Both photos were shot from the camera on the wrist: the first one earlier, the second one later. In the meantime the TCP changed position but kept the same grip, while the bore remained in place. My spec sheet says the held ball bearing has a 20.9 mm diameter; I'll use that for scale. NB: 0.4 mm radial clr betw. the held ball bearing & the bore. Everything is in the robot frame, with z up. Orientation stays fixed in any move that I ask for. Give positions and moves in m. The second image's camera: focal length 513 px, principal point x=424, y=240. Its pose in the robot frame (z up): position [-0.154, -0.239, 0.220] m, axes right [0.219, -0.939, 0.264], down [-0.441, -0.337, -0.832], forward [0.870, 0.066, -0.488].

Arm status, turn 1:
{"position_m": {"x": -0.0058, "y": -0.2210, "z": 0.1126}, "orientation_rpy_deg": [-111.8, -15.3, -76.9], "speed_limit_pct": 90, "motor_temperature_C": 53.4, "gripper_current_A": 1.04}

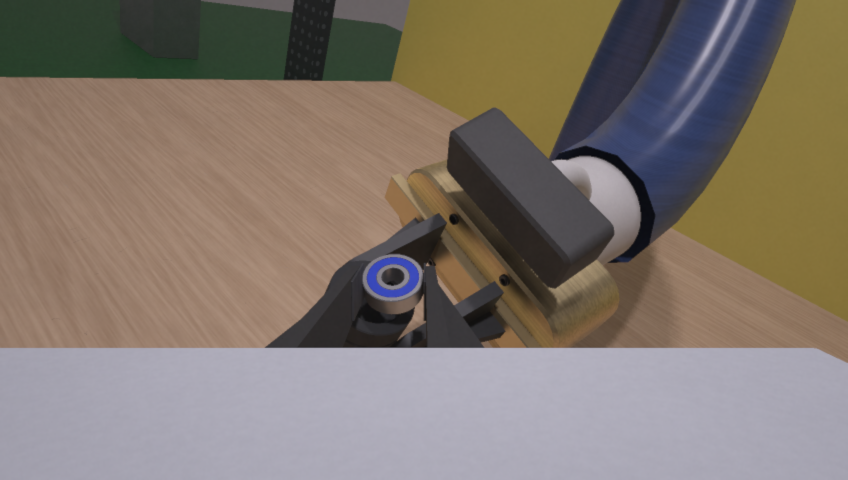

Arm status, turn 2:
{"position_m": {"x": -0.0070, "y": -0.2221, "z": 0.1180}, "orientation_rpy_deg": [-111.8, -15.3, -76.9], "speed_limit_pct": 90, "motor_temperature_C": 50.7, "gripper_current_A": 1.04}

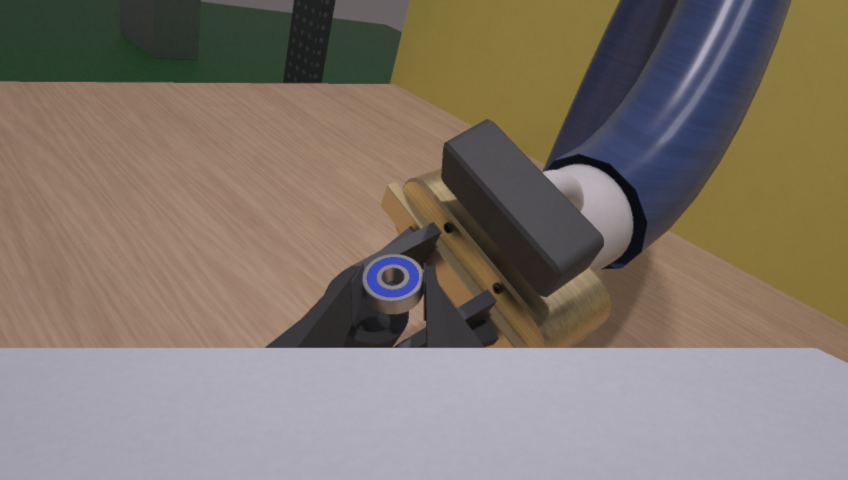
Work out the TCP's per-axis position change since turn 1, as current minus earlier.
{"x": -0.0012, "y": -0.0011, "z": 0.0054}

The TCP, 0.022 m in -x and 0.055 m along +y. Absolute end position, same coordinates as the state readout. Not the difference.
{"x": -0.0290, "y": -0.1671, "z": 0.1180}

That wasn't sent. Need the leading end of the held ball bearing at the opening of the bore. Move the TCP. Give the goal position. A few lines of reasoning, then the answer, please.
Now at {"x": -0.0070, "y": -0.2221, "z": 0.1180}
Move by {"x": 0.0004, "y": 0.0073, "z": -0.0103}
x: -0.0070 + 0.0004 = -0.0066
y: -0.2221 + 0.0073 = -0.2148
z: 0.1180 - 0.0103 = 0.1077
=> {"x": -0.0066, "y": -0.2148, "z": 0.1077}
